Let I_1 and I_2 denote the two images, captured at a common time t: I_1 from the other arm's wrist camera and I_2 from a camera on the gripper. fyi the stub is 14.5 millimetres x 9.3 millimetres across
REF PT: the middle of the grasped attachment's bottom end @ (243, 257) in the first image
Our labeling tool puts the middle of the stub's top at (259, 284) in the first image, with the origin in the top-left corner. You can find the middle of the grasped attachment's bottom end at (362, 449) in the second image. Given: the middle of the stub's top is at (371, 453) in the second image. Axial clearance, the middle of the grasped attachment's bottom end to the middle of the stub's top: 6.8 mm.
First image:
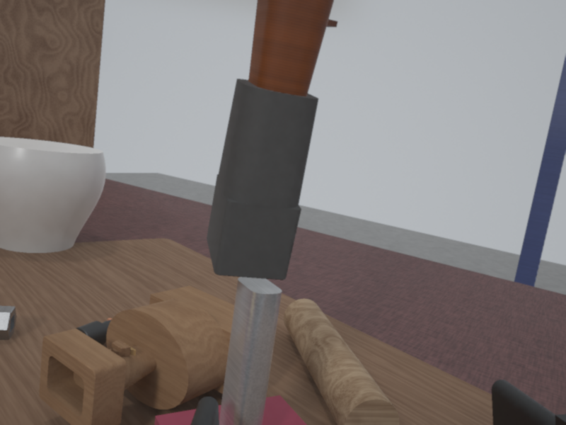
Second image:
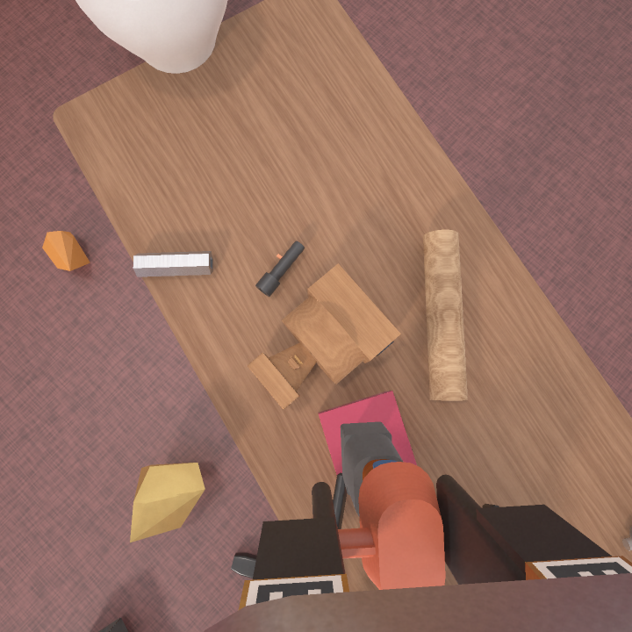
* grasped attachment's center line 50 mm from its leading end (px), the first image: (278, 76)
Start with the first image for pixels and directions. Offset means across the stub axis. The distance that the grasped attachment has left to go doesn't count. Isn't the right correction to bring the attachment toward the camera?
Yes
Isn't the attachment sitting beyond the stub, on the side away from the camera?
Yes
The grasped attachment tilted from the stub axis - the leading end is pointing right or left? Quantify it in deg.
left, 3°
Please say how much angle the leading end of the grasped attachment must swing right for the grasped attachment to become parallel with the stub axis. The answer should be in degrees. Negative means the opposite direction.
3
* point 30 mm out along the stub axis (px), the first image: (274, 178)
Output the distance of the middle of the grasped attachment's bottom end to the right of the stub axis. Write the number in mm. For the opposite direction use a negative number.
-5.3
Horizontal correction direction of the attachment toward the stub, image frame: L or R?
R
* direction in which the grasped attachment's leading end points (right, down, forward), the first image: [-0.20, 0.93, 0.31]
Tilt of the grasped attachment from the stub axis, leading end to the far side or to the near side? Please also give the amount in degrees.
far side, 9°
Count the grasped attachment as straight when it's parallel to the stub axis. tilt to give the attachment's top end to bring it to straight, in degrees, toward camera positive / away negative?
-9°
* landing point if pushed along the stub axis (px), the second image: (361, 447)
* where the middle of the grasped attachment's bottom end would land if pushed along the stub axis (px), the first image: (240, 280)
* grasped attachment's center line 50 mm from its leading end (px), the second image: (382, 492)
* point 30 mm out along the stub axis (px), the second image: (381, 463)
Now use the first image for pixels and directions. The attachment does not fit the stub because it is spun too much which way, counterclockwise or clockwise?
clockwise
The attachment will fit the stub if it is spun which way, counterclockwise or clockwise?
counterclockwise
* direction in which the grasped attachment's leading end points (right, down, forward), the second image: [-0.03, 0.00, 1.00]
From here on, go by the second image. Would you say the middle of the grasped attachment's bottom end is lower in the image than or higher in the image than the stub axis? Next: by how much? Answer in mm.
higher, 2.4 mm
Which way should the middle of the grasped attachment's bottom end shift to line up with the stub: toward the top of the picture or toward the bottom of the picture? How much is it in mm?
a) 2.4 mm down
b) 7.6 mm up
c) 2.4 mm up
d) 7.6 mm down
a
